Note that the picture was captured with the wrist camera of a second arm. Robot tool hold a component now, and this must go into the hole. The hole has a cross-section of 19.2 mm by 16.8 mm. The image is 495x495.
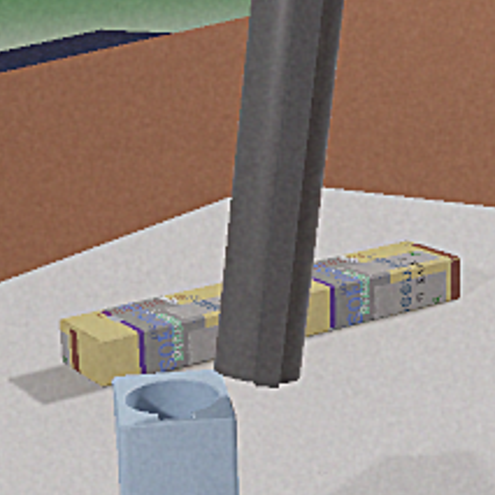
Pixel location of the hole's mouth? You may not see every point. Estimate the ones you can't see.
(171, 396)
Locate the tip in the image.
(256, 372)
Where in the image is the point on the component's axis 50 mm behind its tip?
(288, 82)
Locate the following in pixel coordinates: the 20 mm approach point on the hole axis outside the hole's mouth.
(165, 289)
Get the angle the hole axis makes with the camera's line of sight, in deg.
69°
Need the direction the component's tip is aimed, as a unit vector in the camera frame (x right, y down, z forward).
[-0.07, 0.96, 0.25]
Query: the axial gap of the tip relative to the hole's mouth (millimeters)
5.4 mm
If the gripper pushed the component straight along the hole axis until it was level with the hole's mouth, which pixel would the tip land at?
(257, 400)
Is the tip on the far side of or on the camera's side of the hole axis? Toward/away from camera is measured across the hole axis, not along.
camera's side
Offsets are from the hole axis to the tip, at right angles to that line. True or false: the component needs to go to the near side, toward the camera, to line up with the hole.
False
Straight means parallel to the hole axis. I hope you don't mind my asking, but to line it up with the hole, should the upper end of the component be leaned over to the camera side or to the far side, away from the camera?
Camera side
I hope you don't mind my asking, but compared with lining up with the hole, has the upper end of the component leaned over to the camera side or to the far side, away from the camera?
Far side
